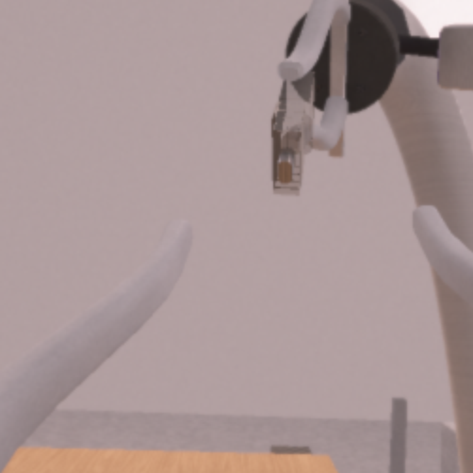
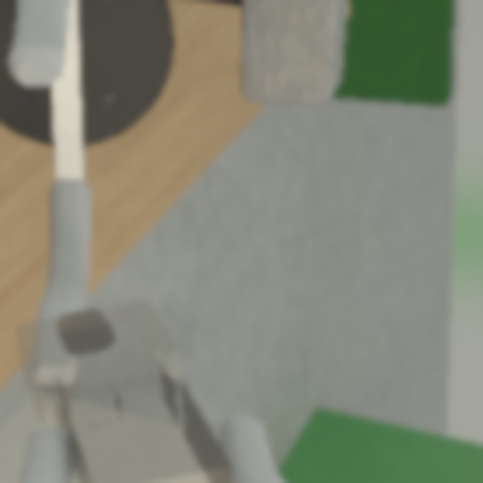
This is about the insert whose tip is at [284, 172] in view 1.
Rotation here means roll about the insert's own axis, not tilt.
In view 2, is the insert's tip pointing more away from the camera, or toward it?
Away
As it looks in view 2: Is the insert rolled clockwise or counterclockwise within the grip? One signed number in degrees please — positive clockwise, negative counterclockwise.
-2
